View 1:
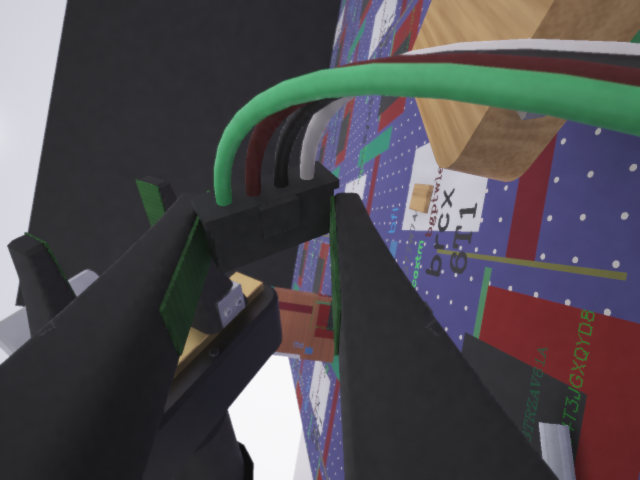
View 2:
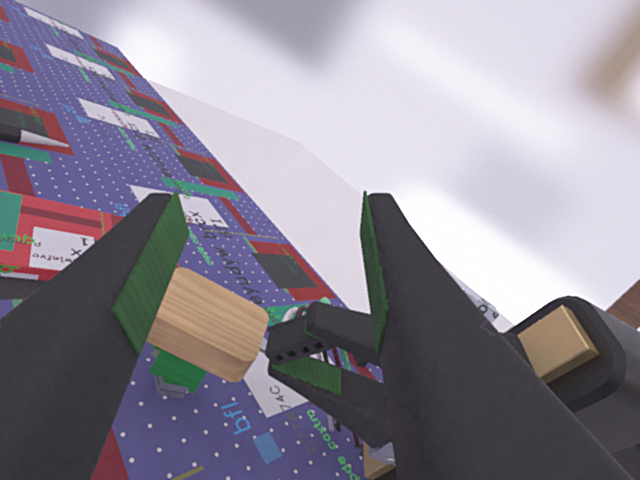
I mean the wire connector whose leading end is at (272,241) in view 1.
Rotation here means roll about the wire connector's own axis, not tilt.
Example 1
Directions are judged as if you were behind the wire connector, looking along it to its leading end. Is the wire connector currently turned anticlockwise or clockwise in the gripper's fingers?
Anticlockwise
